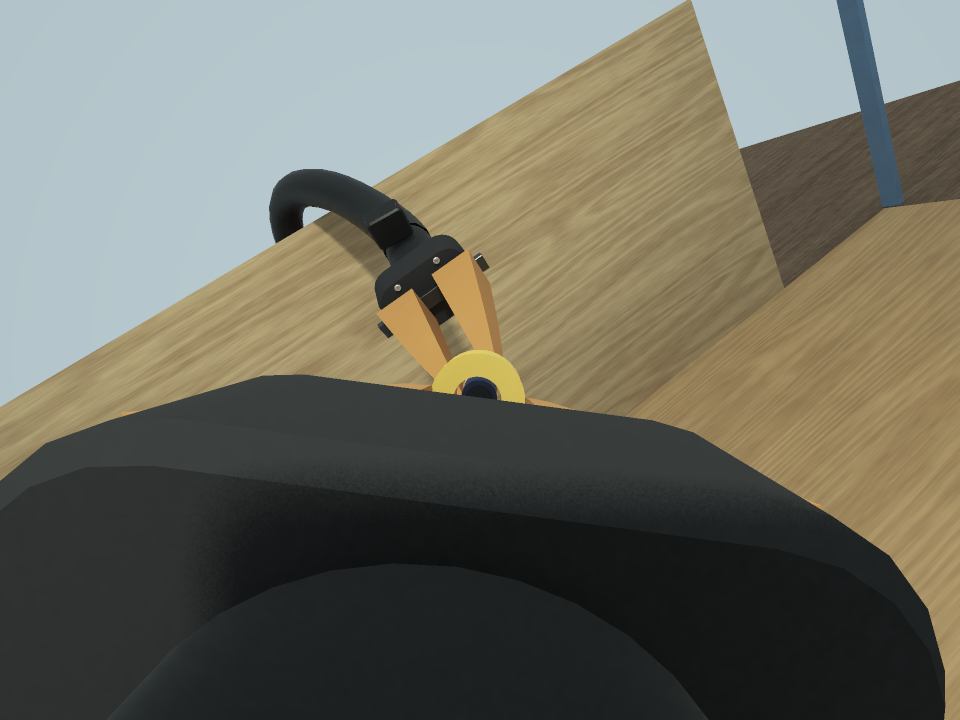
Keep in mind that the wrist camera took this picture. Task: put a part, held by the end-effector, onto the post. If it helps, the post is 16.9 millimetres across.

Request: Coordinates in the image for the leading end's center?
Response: (479, 392)
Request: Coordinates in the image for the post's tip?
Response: (478, 398)
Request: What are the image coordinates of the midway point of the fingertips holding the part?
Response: (477, 398)
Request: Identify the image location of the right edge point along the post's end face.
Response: (492, 398)
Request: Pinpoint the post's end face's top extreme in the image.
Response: (478, 385)
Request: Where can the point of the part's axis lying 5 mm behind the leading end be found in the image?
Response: (478, 395)
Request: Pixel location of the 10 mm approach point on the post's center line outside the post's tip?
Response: (478, 403)
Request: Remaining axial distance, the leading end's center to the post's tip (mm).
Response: Unclear from nearly end-on: about 0 to 15 mm. A side view would help.
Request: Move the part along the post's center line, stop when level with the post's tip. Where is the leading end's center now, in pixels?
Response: (479, 389)
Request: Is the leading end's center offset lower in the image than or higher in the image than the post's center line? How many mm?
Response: 5 mm higher
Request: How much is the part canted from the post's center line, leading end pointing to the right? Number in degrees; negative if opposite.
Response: 1
